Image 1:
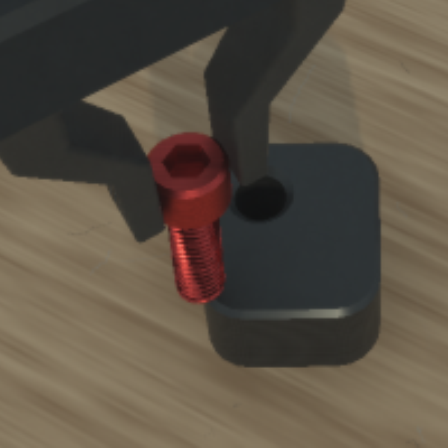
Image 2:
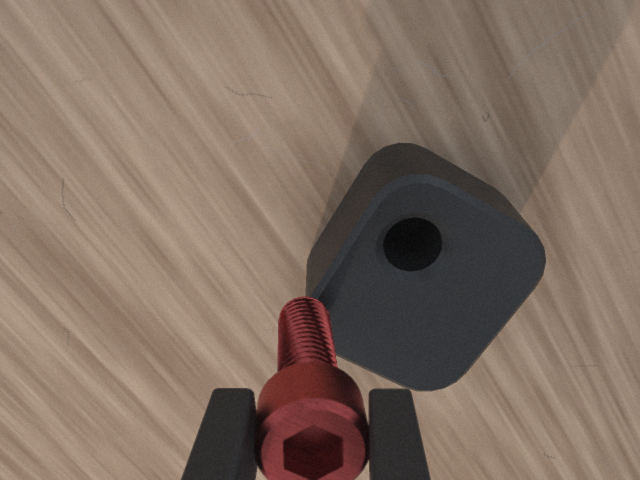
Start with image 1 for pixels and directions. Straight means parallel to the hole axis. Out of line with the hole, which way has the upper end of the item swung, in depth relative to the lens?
Away from the lens
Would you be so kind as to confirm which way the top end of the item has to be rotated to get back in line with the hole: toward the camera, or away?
Toward
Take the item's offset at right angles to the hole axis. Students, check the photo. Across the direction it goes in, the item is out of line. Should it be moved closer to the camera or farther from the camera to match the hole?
Farther
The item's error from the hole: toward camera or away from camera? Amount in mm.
Toward camera, 23.9 mm.
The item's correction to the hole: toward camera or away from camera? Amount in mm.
Away from camera, 23.9 mm.
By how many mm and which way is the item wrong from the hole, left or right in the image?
17.2 mm left
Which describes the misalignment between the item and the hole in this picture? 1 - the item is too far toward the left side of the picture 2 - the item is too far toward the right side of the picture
1
